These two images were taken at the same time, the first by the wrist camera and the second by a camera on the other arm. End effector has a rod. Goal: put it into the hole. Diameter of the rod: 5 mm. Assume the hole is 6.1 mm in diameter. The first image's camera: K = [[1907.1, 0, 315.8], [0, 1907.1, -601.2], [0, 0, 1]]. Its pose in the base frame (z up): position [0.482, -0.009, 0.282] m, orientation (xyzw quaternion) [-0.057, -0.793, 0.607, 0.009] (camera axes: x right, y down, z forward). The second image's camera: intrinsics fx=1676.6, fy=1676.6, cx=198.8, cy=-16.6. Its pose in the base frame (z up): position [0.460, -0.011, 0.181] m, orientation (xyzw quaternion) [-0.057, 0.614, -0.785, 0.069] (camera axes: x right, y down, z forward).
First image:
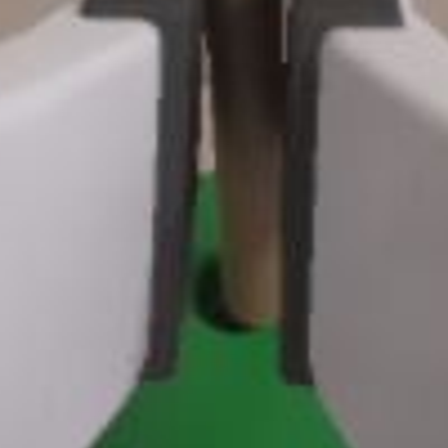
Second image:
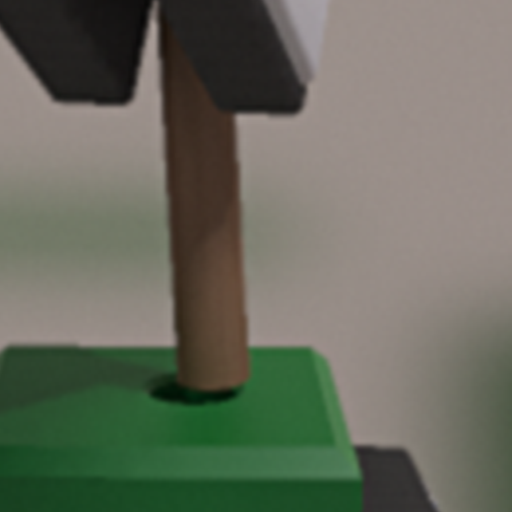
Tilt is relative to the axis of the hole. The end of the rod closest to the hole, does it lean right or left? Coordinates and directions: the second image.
It leans right.

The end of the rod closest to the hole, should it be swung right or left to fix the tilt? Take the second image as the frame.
It should be swung left.

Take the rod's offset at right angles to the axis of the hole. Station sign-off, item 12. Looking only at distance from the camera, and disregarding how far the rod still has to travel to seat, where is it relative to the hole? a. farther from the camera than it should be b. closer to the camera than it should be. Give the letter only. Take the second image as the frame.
b

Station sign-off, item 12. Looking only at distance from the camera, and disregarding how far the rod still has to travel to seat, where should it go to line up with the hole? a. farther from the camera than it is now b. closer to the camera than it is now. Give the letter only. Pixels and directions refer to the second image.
a

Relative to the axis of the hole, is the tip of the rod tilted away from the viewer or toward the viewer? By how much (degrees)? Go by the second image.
2 degrees away

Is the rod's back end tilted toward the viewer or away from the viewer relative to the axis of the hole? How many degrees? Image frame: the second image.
2 degrees toward
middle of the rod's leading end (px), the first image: (257, 292)
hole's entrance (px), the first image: (234, 289)
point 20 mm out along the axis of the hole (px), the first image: (239, 120)
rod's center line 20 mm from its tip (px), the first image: (250, 136)
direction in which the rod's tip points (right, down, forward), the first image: [0.01, 0.80, 0.59]
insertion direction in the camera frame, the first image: [-0.04, 0.83, 0.55]
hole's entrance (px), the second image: (193, 387)
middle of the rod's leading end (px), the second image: (213, 376)
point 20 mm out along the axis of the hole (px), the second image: (195, 101)
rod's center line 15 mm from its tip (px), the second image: (201, 160)
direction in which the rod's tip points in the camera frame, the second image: [0.05, 0.99, 0.12]
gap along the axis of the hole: 1 mm
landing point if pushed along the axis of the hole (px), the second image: (213, 394)
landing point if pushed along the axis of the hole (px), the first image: (257, 303)
